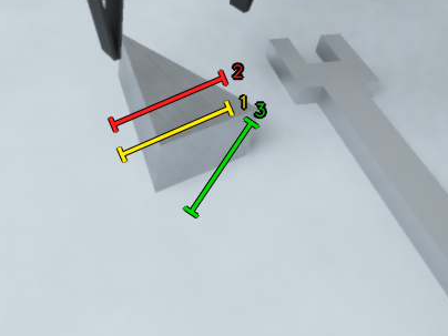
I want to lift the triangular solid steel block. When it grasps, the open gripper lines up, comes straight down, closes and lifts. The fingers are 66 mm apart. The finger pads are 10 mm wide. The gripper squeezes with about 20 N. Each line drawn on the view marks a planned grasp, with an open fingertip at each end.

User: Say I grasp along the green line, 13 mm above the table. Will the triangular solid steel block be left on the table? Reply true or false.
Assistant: true
